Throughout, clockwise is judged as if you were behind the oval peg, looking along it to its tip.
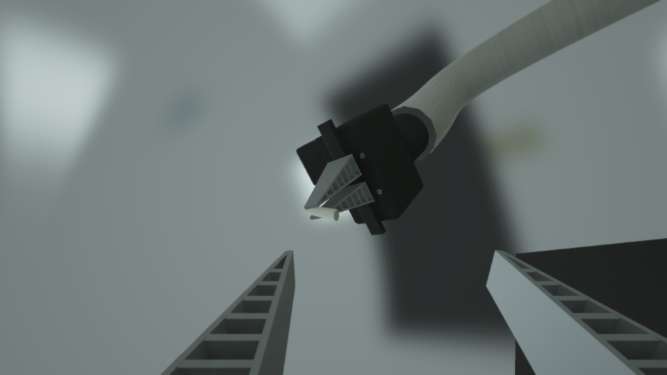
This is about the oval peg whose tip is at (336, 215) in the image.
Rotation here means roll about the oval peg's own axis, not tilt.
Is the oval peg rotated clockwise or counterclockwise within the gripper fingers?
Counterclockwise
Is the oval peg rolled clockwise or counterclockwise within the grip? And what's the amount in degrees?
Counterclockwise, 32°
